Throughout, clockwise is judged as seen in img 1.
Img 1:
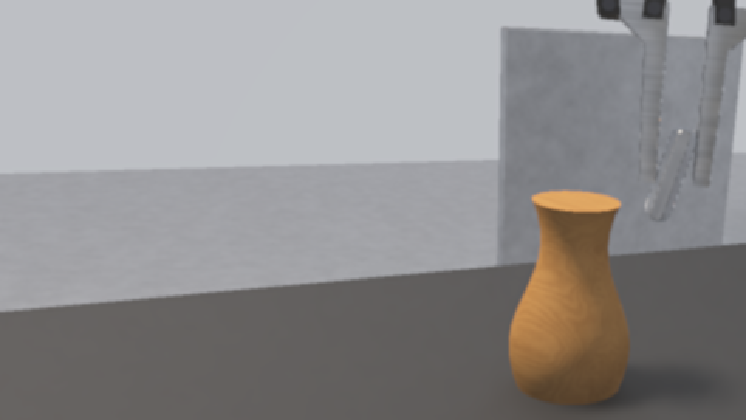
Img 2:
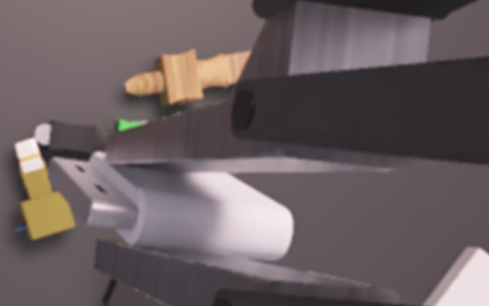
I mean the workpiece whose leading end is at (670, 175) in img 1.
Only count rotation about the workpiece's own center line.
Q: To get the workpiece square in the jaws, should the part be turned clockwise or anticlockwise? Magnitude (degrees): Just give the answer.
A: 15 degrees anticlockwise
